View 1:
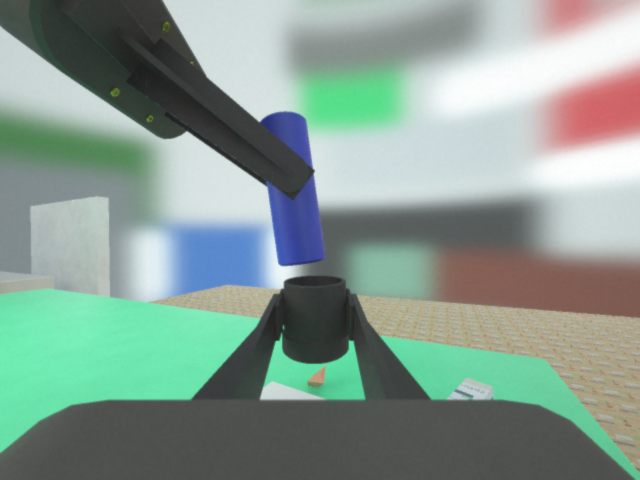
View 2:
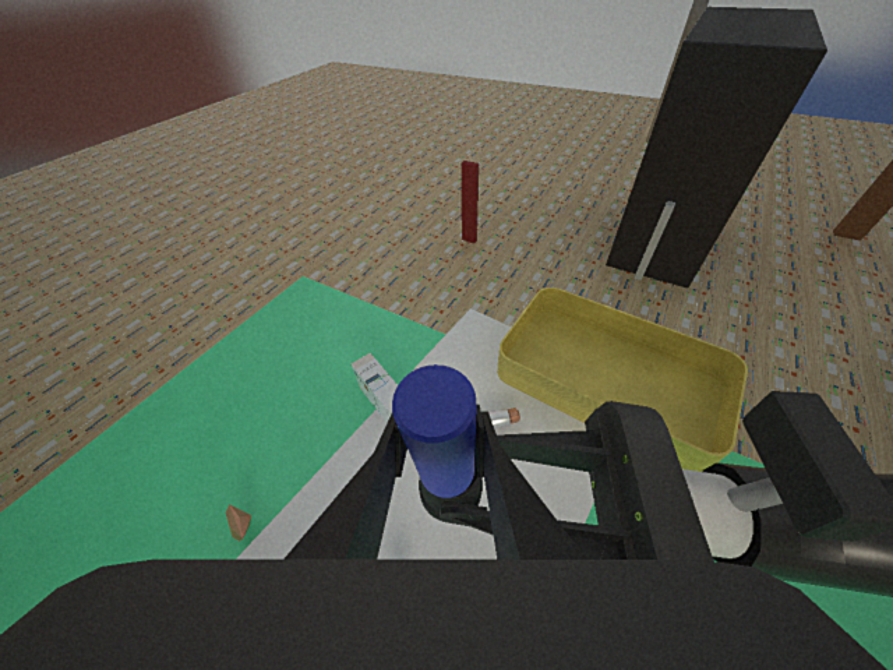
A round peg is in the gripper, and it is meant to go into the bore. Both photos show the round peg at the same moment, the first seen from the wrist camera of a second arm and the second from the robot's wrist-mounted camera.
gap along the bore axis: 11.2 mm
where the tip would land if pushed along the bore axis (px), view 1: (302, 280)
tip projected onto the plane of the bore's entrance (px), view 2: (446, 476)
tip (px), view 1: (302, 262)

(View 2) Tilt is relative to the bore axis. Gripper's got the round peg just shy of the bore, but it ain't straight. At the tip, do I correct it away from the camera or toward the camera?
Toward

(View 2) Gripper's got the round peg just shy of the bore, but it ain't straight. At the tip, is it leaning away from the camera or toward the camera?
Away
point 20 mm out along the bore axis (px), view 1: (314, 249)
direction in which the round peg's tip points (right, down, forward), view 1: [0.14, 0.99, 0.00]
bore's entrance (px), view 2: (451, 463)
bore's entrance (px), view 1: (314, 280)
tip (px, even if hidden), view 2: (446, 468)

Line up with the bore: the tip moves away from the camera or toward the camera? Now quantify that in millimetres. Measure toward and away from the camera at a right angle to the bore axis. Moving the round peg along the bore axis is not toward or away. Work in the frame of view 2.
away, 7.7 mm

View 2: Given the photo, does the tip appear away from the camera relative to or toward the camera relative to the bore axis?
toward

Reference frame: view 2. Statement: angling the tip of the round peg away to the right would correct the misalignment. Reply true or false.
false
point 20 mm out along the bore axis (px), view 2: (451, 448)
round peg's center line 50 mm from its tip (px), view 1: (291, 185)

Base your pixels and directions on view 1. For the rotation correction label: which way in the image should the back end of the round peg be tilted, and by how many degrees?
Right, 7.1°

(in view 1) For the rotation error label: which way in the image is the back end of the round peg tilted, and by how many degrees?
Left, 7.1°
